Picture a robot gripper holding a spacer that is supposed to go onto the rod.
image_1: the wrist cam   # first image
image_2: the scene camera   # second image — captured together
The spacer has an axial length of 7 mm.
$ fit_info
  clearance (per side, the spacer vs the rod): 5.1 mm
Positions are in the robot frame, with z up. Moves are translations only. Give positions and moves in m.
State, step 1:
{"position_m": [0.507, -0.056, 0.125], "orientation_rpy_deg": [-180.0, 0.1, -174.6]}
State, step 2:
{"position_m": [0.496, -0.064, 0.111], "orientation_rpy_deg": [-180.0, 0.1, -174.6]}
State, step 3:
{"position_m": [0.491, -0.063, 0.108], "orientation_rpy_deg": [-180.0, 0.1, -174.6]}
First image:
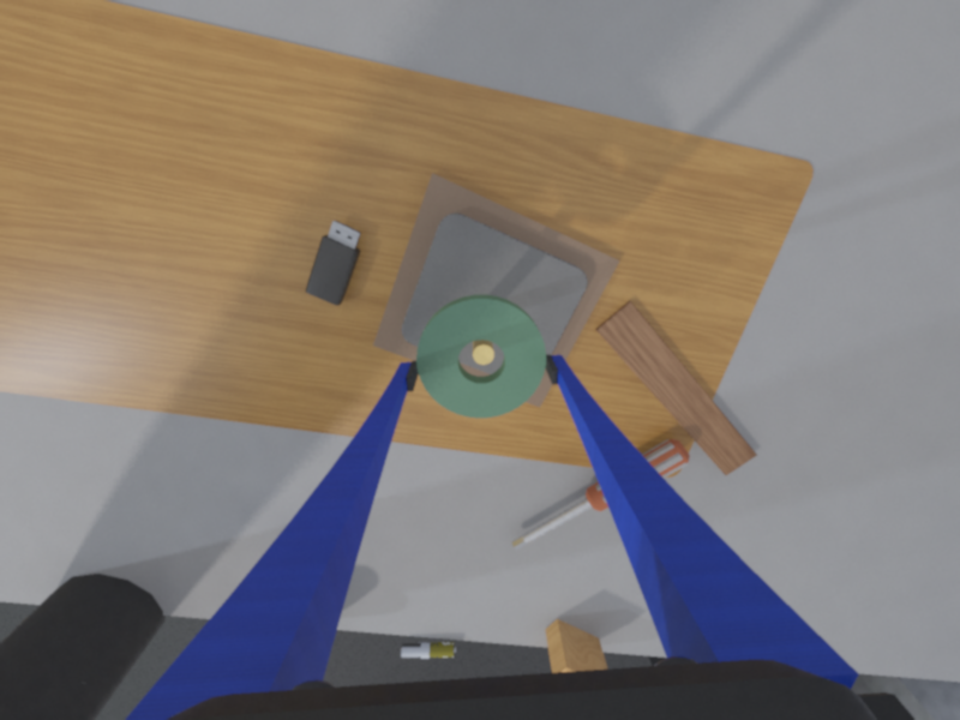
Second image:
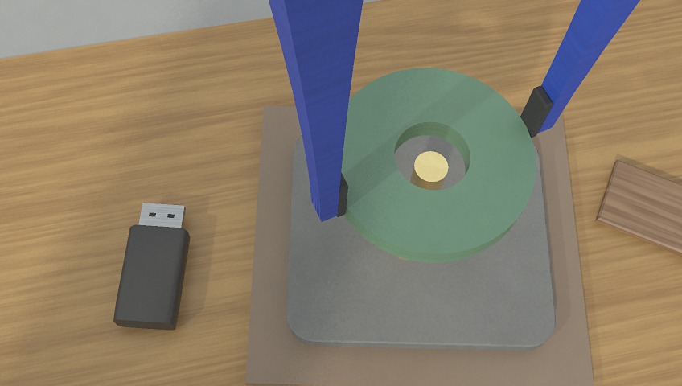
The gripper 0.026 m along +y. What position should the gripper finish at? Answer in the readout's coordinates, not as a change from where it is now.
[0.491, -0.037, 0.108]
